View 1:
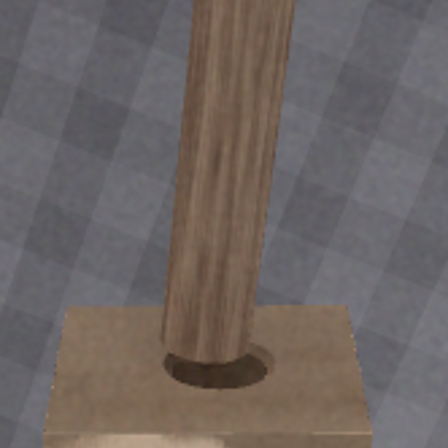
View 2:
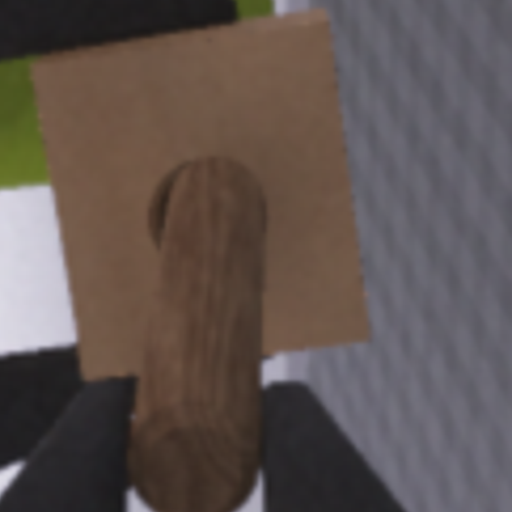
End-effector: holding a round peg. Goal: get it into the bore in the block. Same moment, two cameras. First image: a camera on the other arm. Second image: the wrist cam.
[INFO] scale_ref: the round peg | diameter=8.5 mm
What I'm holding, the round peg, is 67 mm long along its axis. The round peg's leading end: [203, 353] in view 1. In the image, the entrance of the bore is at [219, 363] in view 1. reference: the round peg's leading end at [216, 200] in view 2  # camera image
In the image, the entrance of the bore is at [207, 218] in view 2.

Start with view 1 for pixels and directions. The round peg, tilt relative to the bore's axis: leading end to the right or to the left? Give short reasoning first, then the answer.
Leading end at [203, 353]
30 mm back along its center line: [240, 35]
If it were straight, that would be at [201, 32]
The difference has a component of 38.8 px to the right
At about 11.88 px/mm, that's 38.8 / 11.88 = 3.3 mm
Its tail end leans asin(3.3 / 30) = 6° that way, so its leading end points to the left
Answer: Left

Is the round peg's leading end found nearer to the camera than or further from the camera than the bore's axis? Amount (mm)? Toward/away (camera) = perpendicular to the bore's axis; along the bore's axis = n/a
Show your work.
Leading end at [203, 353], bore at [219, 363]
Gap along the axis ≈ 0.5 mm
Pushed straight in, it lands at [203, 358]
Its miss has a component of 4.9 px further from the camera
Scale that way ≈ 4.73 px/mm
Offset = 4.9 / 4.73 = 1.0 mm
Answer: 1.0 mm further

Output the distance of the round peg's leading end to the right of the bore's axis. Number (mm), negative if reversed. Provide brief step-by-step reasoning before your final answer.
Leading end at [203, 353], bore at [219, 363]
Gap along the axis ≈ 0.5 mm
Pushed straight in, it lands at [203, 358]
Its miss has a component of 16.1 px to the left
Scale that way ≈ 10.47 px/mm
Offset = 16.1 / 10.47 = 1.5 mm
Answer: -1.5

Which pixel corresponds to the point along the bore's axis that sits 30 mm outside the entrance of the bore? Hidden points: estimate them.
[220, 41]

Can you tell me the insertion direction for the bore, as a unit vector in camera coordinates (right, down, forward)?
[0.01, 0.84, 0.54]

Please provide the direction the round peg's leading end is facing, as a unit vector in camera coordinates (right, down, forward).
[-0.10, 0.83, 0.55]

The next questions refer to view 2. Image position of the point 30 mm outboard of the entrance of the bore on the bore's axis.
[197, 276]

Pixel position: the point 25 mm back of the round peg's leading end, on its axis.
[209, 280]

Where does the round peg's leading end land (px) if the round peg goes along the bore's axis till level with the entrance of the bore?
[217, 199]

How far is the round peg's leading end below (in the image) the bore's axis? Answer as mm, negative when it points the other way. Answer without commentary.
-1.7

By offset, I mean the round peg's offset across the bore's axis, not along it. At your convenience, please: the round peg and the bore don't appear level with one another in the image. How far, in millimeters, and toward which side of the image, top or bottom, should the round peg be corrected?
Toward the bottom, 1.7 mm
